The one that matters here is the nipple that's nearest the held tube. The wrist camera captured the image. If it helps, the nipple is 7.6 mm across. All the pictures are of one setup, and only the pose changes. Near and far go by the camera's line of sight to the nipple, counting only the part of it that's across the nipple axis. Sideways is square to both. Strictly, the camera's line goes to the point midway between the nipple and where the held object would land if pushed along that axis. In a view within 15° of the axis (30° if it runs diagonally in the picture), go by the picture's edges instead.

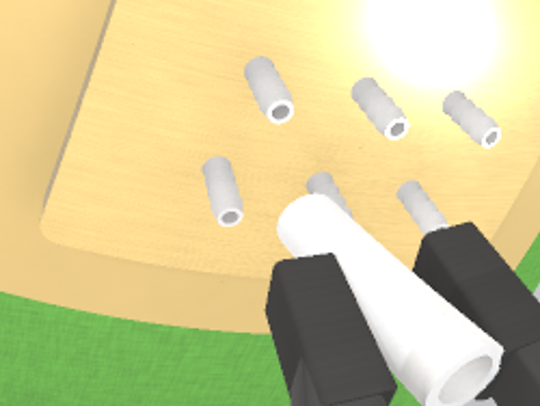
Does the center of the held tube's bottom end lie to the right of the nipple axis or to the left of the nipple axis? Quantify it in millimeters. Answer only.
Left, 4.6 mm

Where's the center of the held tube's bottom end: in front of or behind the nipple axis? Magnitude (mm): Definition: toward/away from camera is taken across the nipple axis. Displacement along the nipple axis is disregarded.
Behind, 9.3 mm

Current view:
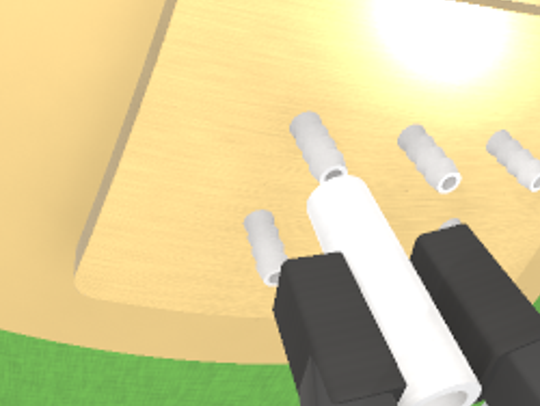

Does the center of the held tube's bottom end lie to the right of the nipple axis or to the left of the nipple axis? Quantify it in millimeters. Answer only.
Left, 1.5 mm

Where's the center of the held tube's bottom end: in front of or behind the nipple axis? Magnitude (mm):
In front, 4.0 mm

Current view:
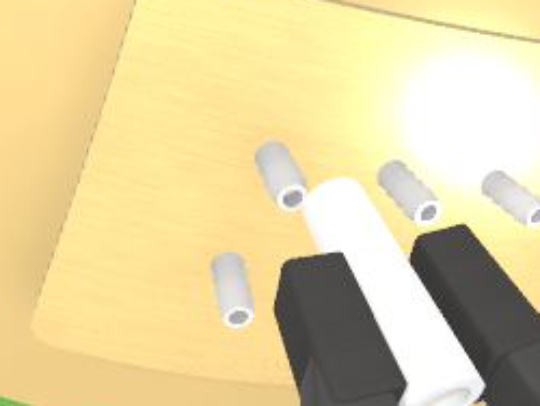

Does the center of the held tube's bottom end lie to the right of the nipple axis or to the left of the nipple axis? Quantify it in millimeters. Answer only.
Right, 6.0 mm

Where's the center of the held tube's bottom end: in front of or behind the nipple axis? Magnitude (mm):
Behind, 3.3 mm
